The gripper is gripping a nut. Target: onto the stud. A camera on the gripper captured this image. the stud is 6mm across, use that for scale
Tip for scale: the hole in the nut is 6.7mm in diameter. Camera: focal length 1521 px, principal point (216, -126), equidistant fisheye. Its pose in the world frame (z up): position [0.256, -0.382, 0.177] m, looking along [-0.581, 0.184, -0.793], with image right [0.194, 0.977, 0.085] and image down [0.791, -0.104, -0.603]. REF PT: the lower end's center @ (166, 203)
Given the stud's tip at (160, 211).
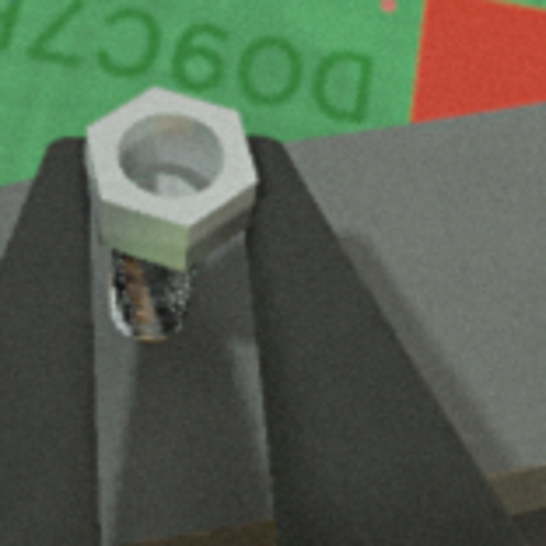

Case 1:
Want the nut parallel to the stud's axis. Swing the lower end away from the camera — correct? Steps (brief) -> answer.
If it were straight, the nut would be seen about 25° from end-on
It's seen about 37° from end-on
Its top leans 37 - 25 = 12° away from the camera, so its lower end points toward the camera
Answer: yes

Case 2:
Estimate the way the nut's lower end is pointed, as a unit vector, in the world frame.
[0.20, -0.04, -0.98]

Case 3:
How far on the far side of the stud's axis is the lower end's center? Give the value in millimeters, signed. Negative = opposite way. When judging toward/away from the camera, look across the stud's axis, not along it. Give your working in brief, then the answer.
Lower end at (166, 203), stud at (160, 211)
Gap along the axis ≈ 1.2 mm
Pushed straight on, it lands at (165, 211)
Its miss has a component of 0.6 px away from the camera
Scale that way ≈ 13.92 px/mm
Offset = 0.6 / 13.92 = 0.0 mm
Answer: 0.0

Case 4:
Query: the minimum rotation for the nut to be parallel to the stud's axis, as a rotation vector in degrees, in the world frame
[2, 12, 0]

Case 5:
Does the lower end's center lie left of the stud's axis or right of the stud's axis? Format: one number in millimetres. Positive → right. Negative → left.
0.3

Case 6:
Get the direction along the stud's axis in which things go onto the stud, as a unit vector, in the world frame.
[0.00, 0.00, -1.00]
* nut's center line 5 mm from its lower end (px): (171, 155)
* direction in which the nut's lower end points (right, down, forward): [-0.08, 0.75, 0.65]
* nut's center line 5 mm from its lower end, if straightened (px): (171, 169)
